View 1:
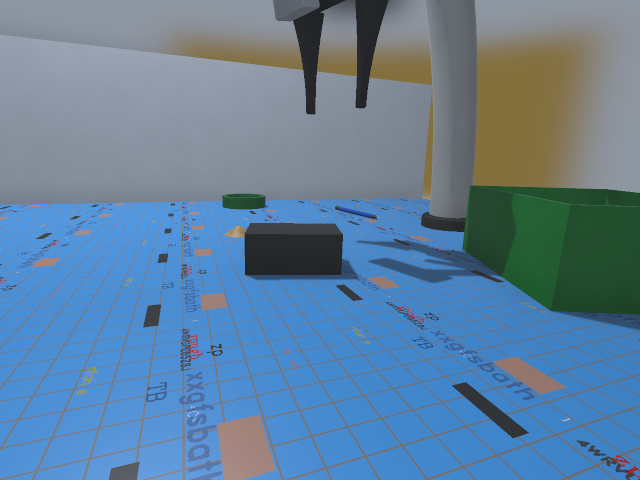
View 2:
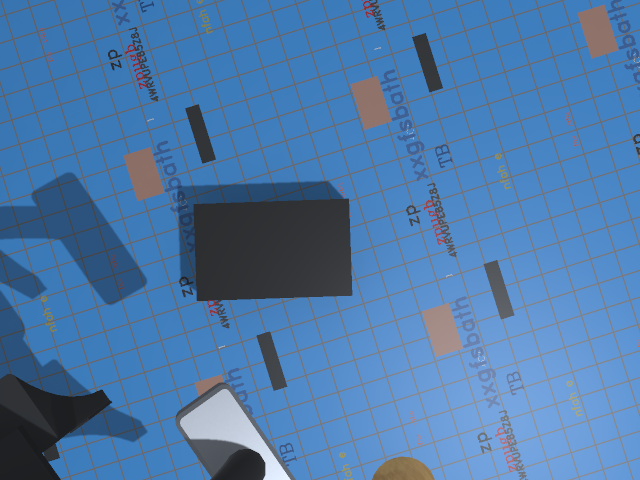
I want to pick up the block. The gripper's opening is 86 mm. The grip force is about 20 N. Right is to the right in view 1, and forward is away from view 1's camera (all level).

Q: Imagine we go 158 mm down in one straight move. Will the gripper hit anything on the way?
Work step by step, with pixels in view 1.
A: Path of the gripper's tip: [333, 111] to [329, 236]
Height above the table: 166 mm to 8 mm
Nothing is in the way.
Answer: No.
